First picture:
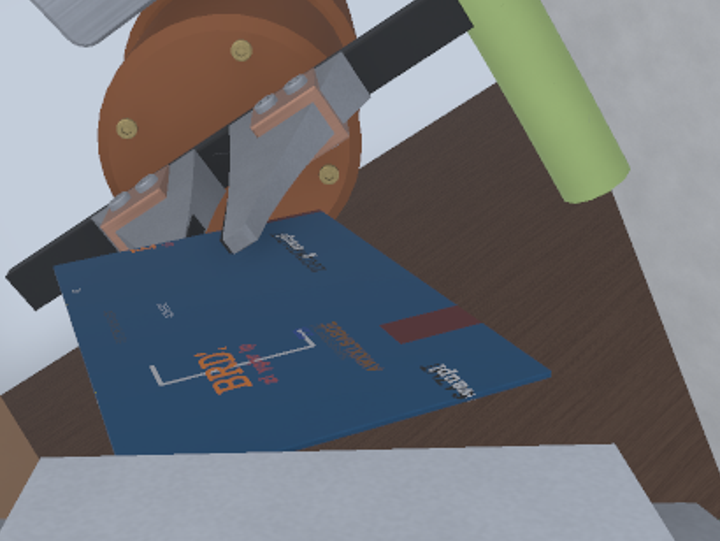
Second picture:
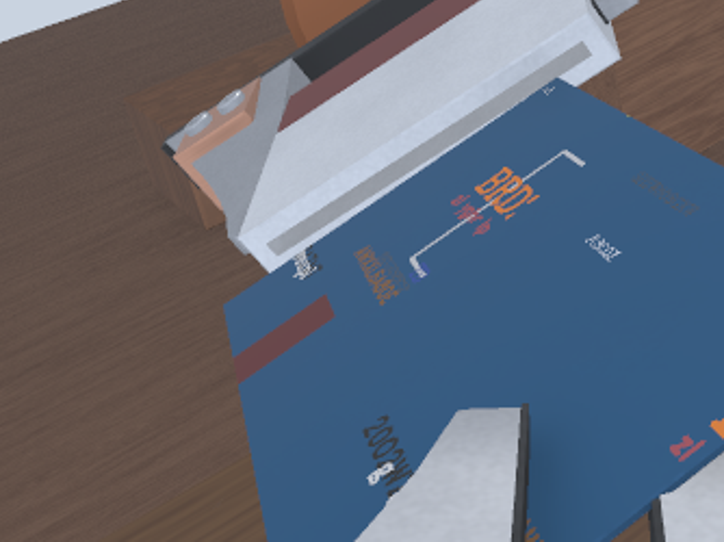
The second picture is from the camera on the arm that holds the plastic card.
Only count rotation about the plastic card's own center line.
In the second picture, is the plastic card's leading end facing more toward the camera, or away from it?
away
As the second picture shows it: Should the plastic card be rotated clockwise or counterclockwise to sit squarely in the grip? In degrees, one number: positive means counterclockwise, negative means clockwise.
-29
